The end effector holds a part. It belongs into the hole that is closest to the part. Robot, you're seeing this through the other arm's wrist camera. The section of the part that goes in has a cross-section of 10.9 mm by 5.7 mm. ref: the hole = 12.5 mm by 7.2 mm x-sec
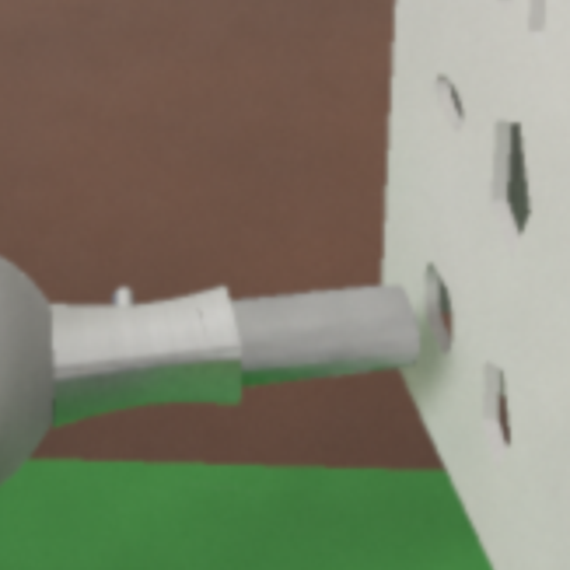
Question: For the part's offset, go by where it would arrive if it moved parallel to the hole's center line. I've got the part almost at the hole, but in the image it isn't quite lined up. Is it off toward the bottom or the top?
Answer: bottom

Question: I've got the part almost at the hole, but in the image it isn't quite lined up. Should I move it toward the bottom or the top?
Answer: top

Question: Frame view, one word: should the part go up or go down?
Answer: up

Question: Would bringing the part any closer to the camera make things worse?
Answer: Yes

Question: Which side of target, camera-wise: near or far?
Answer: Near.
